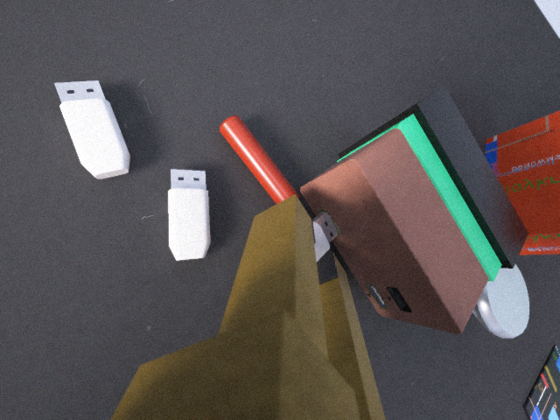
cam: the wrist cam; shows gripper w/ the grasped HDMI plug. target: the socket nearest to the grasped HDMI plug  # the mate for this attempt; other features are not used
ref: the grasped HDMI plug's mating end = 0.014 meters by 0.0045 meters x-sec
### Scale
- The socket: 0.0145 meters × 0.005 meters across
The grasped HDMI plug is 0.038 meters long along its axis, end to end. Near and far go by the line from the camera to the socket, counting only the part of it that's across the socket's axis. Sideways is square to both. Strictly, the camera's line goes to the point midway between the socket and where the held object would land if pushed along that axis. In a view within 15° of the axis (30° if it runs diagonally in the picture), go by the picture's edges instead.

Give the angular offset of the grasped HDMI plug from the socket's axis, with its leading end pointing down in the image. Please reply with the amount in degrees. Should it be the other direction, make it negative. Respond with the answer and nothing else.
-2
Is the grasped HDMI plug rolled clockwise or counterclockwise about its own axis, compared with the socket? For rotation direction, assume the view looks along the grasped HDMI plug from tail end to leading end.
Clockwise
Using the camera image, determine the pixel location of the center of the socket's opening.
x=329, y=222
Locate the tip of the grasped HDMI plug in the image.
x=330, y=223
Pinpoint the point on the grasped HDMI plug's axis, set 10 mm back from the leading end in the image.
x=317, y=236
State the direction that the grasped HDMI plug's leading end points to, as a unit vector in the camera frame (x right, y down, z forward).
[0.70, -0.55, 0.45]
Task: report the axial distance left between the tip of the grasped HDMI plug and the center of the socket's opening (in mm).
0.4 mm
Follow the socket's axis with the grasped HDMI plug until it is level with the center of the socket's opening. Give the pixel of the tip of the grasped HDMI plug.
x=331, y=223
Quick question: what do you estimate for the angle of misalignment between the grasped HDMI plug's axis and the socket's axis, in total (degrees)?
3°
